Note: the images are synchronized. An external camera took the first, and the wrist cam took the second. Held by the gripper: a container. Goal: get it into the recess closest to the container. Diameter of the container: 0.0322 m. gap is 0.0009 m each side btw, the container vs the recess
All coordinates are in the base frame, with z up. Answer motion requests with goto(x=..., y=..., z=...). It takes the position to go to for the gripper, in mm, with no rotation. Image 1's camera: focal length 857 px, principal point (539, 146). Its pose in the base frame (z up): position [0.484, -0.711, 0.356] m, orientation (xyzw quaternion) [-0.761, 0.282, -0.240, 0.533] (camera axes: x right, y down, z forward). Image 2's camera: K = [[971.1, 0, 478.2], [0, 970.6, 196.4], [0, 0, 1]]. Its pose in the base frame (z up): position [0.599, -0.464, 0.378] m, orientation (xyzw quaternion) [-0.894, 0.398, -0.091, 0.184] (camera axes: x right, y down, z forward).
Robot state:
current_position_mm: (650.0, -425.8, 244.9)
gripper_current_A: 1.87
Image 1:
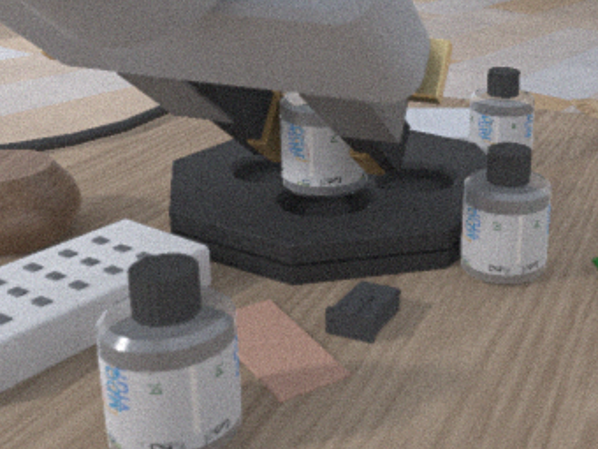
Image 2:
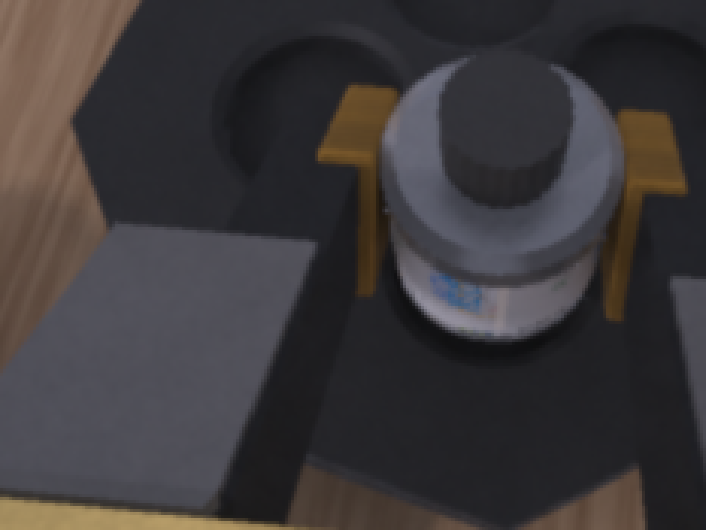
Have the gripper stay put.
goto(x=650.0, y=-425.8, z=244.9)
